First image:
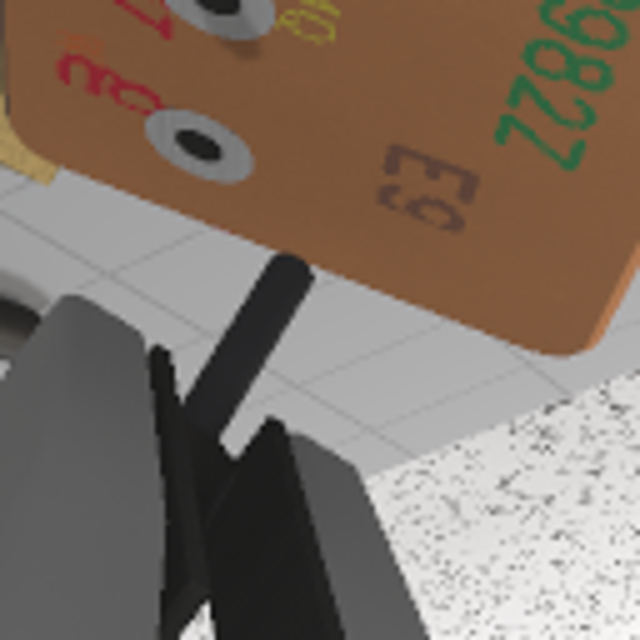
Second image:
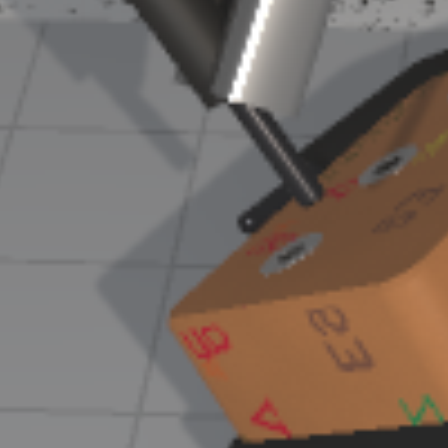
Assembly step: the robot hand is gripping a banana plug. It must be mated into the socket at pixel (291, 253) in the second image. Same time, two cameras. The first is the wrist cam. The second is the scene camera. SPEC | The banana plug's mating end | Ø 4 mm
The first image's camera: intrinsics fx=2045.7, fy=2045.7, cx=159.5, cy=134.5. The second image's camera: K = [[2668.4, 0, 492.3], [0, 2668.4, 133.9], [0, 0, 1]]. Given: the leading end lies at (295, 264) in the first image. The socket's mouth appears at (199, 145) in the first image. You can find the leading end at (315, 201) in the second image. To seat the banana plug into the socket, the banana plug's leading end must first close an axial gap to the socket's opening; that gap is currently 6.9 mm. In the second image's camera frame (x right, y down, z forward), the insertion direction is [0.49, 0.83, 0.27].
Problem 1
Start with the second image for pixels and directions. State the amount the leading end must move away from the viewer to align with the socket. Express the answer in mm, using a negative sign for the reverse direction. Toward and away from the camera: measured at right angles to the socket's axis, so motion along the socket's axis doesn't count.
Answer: 9.4

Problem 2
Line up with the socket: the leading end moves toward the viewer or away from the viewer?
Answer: Away

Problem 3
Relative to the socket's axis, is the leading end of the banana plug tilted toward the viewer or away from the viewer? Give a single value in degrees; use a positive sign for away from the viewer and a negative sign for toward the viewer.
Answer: -6

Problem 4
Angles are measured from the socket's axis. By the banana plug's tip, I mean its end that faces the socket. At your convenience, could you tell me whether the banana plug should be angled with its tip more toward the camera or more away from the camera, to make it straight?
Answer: Away
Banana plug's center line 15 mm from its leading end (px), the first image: (205, 412)
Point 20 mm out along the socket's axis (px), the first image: (100, 345)
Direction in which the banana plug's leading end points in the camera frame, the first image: [0.50, -0.73, 0.47]
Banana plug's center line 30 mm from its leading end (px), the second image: (181, 14)
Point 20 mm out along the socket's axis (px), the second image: (214, 130)
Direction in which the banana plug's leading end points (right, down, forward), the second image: [0.56, 0.81, 0.18]
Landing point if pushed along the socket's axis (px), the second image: (342, 244)
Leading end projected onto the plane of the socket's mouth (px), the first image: (326, 195)
